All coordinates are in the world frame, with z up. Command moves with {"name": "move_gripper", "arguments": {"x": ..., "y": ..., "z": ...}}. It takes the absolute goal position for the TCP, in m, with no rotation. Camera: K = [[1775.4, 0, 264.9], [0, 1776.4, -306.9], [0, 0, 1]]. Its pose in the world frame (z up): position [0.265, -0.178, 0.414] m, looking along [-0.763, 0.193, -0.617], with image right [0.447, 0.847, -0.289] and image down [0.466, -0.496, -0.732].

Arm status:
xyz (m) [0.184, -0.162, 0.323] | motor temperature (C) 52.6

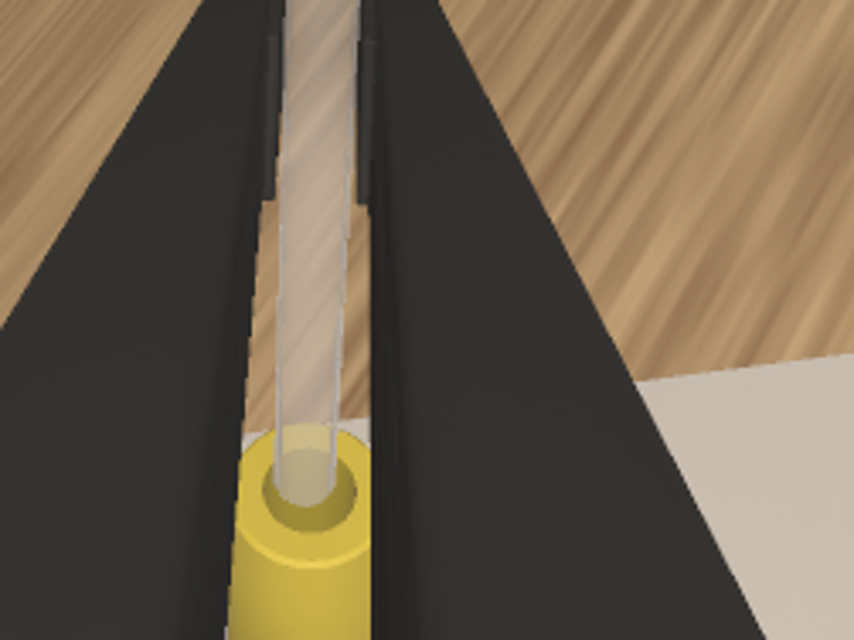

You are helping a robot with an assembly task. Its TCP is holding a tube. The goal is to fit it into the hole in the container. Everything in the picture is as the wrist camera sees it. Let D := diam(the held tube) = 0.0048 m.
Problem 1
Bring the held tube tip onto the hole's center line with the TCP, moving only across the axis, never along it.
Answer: {"name": "move_gripper", "arguments": {"x": 0.184, "y": -0.161, "z": 0.323}}
